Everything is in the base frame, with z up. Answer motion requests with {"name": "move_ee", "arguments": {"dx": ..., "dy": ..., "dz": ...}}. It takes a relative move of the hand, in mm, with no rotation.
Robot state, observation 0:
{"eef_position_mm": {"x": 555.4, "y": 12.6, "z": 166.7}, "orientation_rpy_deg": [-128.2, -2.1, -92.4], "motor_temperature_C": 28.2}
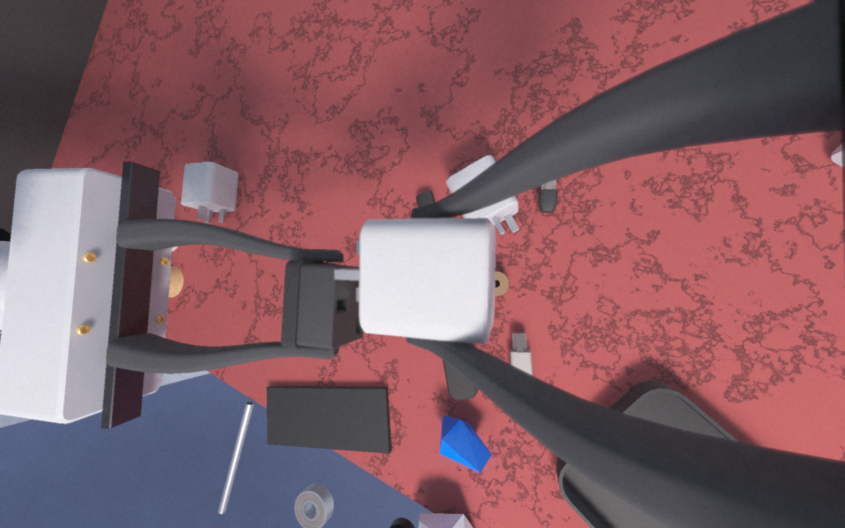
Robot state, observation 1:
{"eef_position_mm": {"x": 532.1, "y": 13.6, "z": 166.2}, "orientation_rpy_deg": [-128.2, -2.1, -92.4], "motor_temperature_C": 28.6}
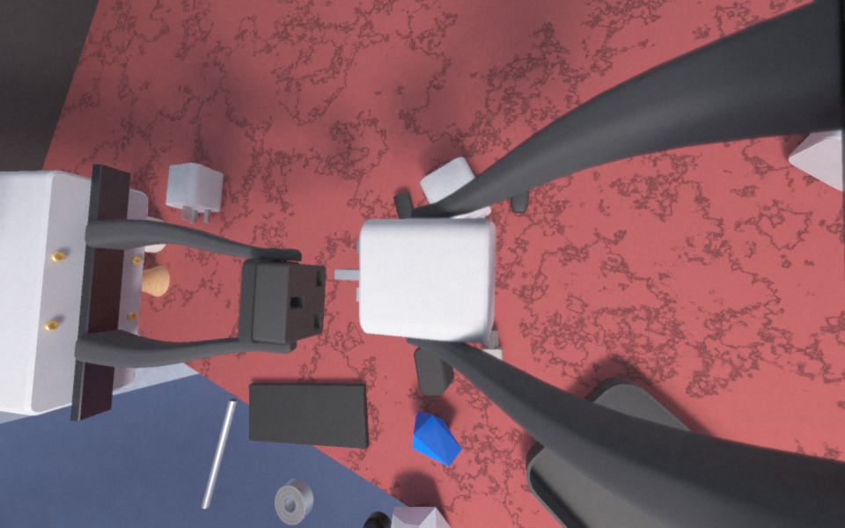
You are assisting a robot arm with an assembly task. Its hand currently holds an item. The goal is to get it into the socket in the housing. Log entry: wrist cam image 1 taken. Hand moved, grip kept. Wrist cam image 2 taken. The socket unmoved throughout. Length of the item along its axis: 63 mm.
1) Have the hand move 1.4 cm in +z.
{"name": "move_ee", "arguments": {"dx": 0.0, "dy": 0.0, "dz": 14.0}}

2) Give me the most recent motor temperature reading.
28.6 C

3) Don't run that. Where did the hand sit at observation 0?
{"x": 555.4, "y": 12.6, "z": 166.7}
